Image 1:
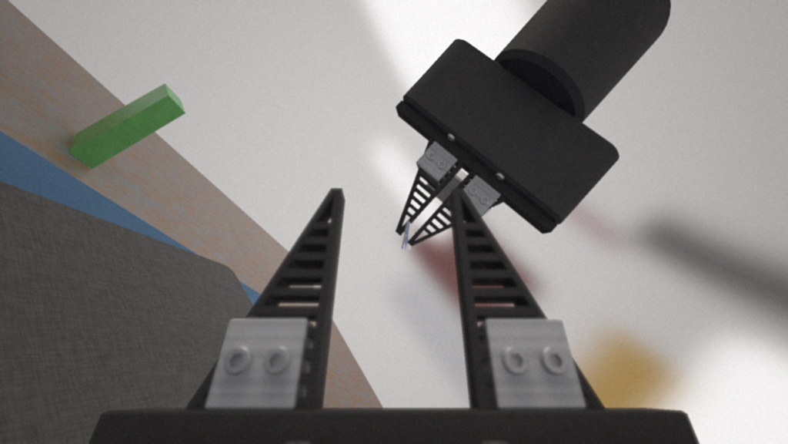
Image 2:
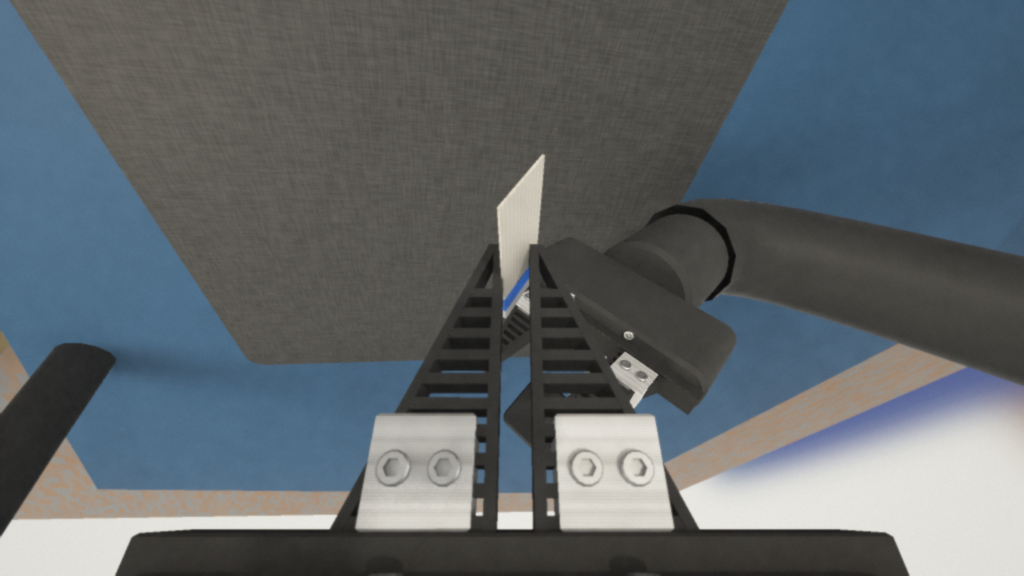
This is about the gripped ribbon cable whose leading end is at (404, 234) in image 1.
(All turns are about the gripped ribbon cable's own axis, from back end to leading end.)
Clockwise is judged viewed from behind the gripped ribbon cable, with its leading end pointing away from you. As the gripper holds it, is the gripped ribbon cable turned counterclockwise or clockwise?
clockwise
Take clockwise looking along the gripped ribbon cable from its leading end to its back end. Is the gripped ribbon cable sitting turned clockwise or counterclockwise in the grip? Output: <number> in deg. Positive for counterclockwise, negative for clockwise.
+32
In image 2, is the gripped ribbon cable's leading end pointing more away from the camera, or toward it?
away
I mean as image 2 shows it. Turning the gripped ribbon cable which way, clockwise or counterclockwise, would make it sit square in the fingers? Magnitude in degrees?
32 deg counterclockwise
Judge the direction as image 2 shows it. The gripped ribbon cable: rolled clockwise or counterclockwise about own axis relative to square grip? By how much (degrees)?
32 deg clockwise
